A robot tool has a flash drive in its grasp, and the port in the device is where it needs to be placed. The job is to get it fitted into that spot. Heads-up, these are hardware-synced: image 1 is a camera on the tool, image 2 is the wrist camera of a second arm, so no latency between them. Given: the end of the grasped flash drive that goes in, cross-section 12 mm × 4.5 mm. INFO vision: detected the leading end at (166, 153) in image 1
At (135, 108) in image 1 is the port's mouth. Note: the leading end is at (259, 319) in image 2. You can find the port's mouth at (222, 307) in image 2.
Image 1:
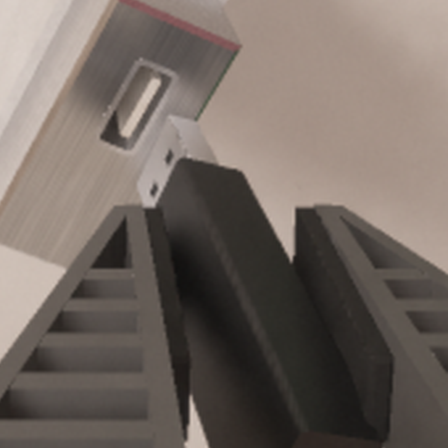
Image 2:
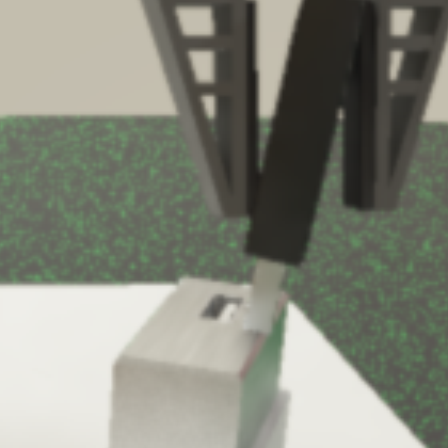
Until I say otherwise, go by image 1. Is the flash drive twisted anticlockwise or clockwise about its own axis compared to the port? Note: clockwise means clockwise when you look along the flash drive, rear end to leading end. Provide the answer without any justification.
Anticlockwise
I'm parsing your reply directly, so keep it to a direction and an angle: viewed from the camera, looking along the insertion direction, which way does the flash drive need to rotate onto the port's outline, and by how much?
clockwise 6°
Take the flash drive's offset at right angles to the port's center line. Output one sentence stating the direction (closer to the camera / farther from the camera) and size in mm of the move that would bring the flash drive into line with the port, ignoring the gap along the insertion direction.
Move it 7.8 mm closer to the camera.
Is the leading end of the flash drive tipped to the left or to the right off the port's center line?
Left
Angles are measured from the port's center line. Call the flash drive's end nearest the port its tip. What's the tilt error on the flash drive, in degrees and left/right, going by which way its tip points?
5° left
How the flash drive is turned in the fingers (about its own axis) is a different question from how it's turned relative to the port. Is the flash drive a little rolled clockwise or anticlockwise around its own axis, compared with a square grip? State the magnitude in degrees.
Clockwise, 21 deg
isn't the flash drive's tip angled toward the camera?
yes
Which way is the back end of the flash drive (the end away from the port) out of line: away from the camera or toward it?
Away from the camera
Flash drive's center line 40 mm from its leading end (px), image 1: (262, 373)
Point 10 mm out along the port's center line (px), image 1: (144, 147)
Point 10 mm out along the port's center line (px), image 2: (227, 249)
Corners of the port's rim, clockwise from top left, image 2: (215, 294), (244, 298), (229, 322), (198, 317)
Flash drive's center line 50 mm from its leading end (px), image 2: (331, 12)
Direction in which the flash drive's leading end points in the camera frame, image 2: [-0.22, 0.88, 0.41]
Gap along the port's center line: 0.4 mm
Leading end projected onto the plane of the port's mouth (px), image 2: (259, 322)
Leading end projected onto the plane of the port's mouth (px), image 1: (165, 151)
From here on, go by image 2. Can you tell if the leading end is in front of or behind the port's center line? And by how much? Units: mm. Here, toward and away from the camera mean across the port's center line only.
In front, 5.4 mm
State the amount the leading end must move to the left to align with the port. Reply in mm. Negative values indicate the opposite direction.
6.2
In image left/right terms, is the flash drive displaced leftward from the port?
No
